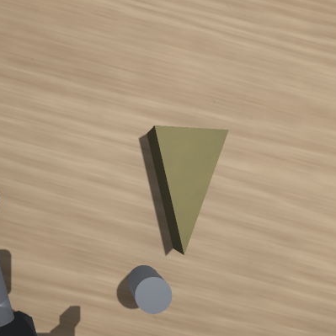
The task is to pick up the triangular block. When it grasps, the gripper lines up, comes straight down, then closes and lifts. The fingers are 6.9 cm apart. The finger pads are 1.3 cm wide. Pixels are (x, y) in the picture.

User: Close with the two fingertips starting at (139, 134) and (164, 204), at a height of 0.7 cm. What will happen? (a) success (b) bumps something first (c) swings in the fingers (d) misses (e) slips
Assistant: b
